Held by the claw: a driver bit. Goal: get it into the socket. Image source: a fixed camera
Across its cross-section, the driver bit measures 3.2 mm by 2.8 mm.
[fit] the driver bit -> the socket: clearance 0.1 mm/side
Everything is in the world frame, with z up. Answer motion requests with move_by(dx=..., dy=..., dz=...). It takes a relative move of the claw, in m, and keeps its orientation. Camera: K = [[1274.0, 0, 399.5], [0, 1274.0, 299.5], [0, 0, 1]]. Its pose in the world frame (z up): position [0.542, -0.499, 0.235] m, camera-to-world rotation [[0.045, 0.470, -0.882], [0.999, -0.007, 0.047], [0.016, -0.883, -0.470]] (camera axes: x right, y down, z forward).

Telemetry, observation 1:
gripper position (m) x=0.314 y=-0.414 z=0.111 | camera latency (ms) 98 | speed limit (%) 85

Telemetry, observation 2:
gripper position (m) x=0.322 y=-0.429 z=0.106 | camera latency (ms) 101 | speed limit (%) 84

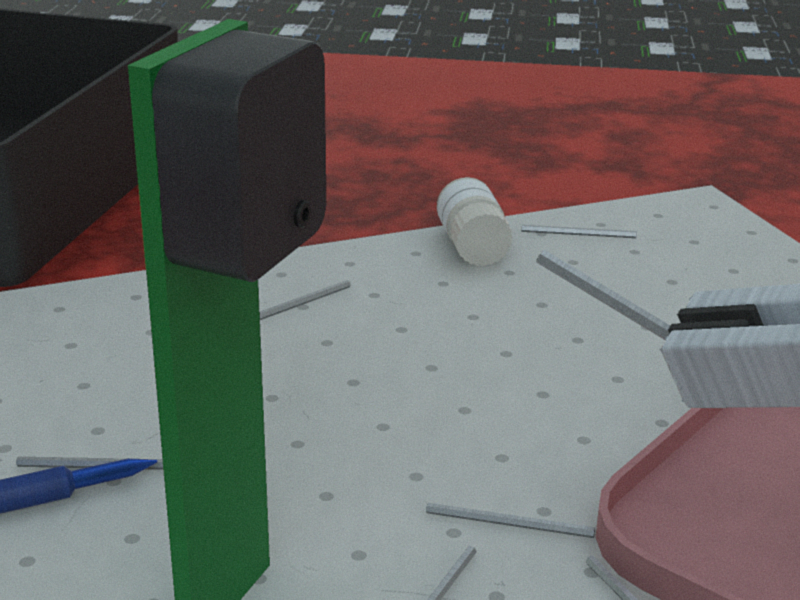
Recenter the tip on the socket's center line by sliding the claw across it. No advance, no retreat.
move_by(dx=-0.002, dy=0.001, dz=-0.003)
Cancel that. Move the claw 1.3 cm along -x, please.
move_by(dx=-0.013, dy=0.000, dz=0.000)
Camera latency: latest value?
101 ms
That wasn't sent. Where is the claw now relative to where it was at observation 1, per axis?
x=0.008 y=-0.015 z=-0.005
